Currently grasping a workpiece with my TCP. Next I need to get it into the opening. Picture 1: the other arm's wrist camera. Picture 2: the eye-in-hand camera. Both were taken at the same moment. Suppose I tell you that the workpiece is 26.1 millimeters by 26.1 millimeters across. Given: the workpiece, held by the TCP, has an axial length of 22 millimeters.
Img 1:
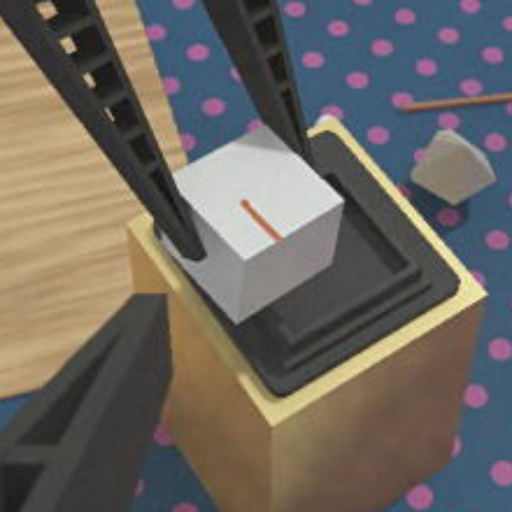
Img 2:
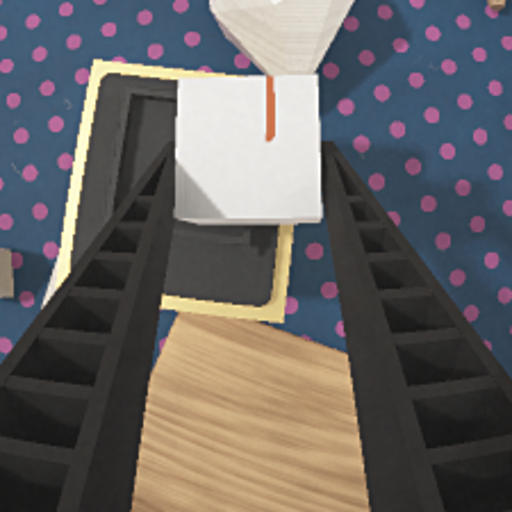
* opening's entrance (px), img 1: (313, 249)
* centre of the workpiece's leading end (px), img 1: (247, 253)
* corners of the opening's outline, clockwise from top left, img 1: (216, 232), (332, 171), (410, 265), (292, 333)
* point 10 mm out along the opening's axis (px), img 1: (314, 224)
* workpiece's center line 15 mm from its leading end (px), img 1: (252, 210)
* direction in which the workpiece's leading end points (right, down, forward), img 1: [-0.19, 0.70, 0.69]
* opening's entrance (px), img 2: (184, 163)
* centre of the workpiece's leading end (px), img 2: (257, 164)
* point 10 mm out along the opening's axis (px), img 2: (179, 157)
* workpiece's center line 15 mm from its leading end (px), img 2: (250, 152)
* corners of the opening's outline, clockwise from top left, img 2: (131, 93), (257, 107), (242, 237), (111, 219)
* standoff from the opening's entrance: 1.29 cm
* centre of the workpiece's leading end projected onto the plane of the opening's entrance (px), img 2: (257, 172)
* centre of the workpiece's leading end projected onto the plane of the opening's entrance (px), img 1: (247, 285)

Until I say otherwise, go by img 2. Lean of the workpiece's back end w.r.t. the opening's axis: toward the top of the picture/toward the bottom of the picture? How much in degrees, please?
0°

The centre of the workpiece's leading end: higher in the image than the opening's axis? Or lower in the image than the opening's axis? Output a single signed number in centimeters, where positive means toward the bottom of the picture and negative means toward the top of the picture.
0.19

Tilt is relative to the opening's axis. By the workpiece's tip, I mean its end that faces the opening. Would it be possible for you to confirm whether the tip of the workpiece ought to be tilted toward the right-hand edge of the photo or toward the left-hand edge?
It ought to be tilted toward the left-hand edge.

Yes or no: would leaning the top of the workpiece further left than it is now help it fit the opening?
no

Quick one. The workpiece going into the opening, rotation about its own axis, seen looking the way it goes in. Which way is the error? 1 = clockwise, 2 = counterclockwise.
2

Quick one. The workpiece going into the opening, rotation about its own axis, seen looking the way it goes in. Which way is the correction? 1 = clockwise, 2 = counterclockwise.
1
